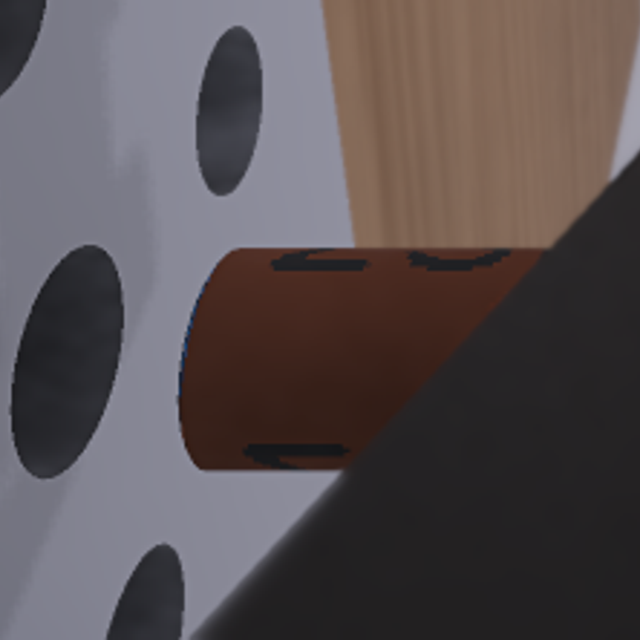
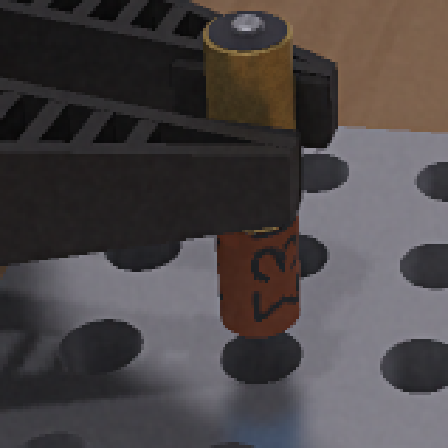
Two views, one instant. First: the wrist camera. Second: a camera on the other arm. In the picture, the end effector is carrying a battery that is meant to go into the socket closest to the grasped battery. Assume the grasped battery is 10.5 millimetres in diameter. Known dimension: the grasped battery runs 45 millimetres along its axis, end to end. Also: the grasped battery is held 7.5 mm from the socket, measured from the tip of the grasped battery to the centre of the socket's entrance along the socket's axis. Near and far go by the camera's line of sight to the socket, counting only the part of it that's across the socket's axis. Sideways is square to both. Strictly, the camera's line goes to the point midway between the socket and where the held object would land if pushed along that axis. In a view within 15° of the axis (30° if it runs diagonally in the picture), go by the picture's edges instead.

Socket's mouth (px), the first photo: (71, 358)
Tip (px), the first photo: (219, 356)
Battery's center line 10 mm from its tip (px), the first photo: (413, 356)
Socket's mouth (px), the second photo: (261, 356)
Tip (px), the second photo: (260, 313)
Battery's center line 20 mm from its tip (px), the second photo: (255, 192)
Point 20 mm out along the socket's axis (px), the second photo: (256, 239)
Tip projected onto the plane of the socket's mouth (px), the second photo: (262, 356)
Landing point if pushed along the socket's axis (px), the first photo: (73, 356)
